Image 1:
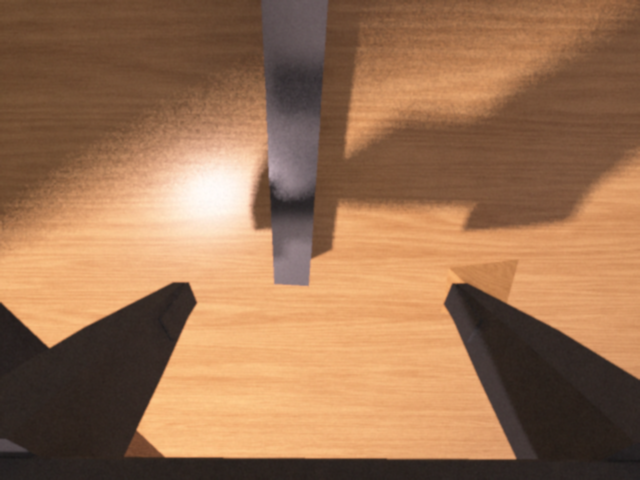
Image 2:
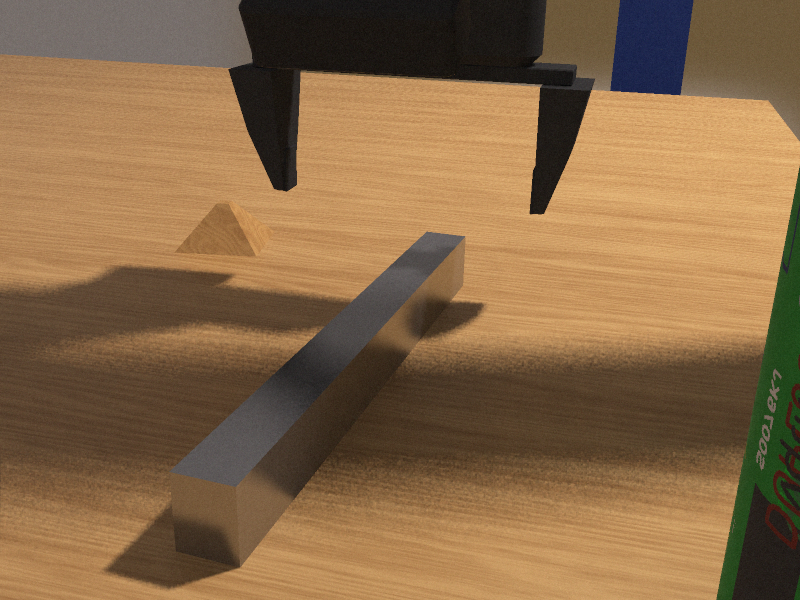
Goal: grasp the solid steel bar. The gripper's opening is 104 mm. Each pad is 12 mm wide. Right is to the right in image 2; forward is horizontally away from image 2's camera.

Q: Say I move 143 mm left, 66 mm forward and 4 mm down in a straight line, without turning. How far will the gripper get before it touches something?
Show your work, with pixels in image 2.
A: Path of the gripper's tip: (407, 199) to (115, 164)
Height above the table: 40 mm to 37 mm
Nothing is in the way.
Answer: All the way
